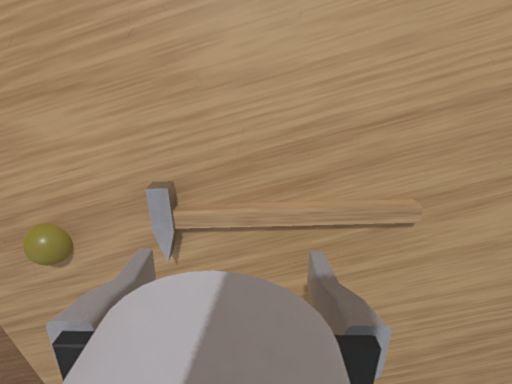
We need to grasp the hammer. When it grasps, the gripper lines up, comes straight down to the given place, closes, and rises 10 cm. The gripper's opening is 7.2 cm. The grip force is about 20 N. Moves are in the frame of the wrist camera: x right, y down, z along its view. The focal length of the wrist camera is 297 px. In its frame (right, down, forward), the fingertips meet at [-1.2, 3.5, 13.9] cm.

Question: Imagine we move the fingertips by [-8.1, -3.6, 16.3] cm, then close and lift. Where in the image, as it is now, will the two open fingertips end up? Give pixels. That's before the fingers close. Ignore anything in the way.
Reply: [129, 189] and [200, 190]

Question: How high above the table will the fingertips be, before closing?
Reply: 0.8 cm

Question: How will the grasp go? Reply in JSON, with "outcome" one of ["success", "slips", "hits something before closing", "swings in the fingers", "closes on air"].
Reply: {"outcome": "success"}

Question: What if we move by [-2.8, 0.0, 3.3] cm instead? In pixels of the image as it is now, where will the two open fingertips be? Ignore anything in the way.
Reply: [124, 250] and [249, 252]

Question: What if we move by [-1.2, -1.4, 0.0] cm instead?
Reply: [127, 234] and [281, 236]

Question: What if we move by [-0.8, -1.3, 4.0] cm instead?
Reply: [163, 227] and [283, 229]

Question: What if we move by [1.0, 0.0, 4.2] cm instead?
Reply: [193, 247] and [311, 249]
